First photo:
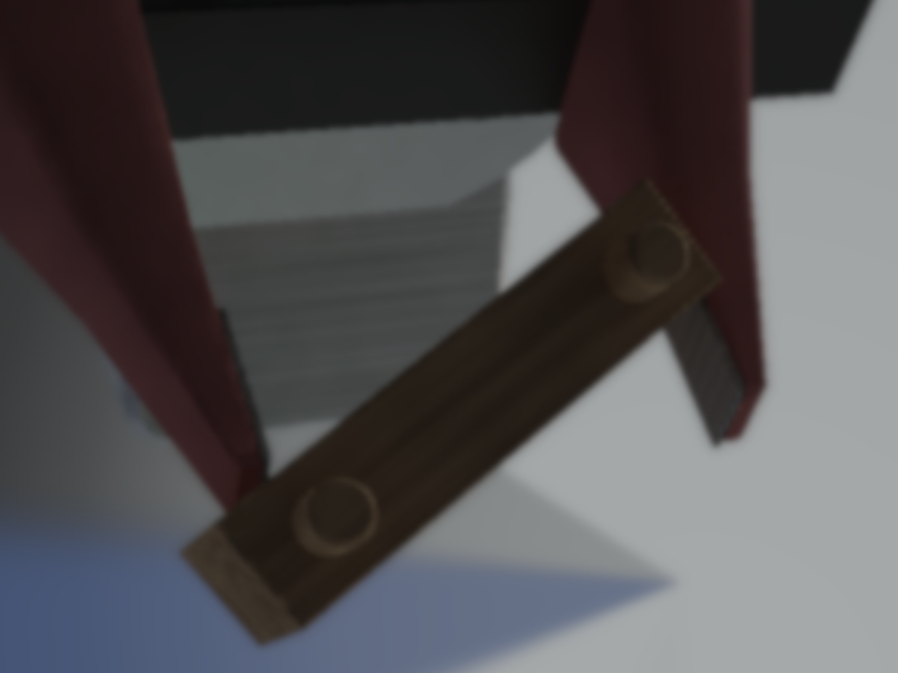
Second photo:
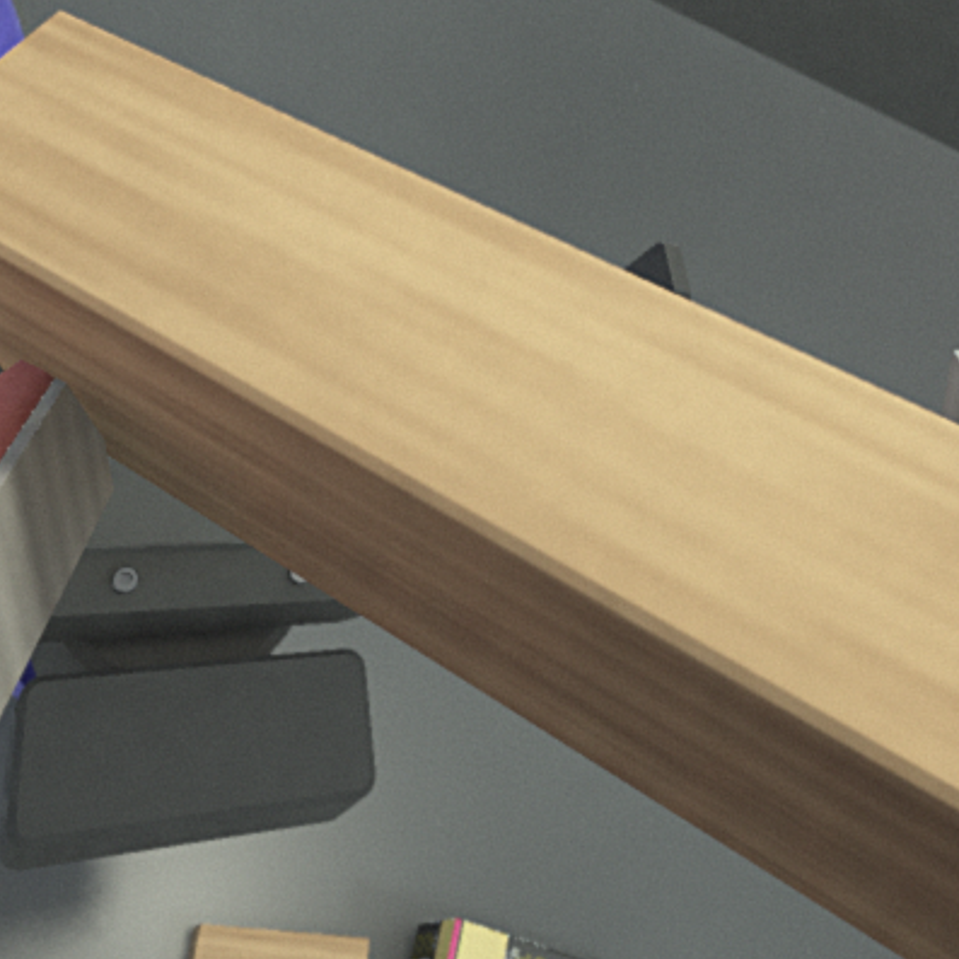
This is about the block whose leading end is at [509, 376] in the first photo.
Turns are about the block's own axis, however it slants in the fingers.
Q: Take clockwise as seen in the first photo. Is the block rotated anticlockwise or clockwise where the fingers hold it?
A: anticlockwise
